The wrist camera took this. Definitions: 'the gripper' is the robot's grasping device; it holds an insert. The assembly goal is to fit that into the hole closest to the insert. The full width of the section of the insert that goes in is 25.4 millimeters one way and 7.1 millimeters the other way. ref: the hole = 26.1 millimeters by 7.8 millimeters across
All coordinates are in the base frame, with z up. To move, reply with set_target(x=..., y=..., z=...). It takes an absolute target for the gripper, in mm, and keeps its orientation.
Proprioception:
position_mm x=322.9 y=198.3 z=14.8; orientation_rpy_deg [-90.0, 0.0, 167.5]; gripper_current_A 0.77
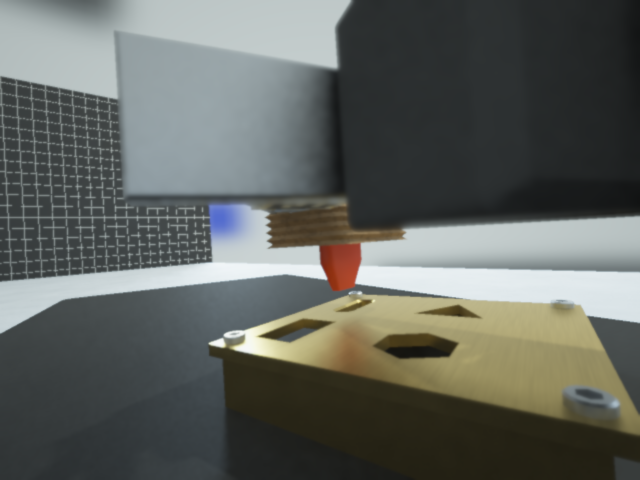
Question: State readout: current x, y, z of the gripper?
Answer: x=322.9 y=198.3 z=14.8
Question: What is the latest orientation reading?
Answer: [-90.0, 0.0, 167.5]
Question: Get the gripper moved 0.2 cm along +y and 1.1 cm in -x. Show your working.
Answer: Now at x=322.9 y=198.3 z=14.8
Move by x=-11.0 y=2.0 z=0.0
x: 322.9 - 11.0 = 311.9
y: 198.3 + 2.0 = 200.3
z: 14.8 + 0.0 = 14.8
Answer: set_target(x=311.9, y=200.3, z=14.8)
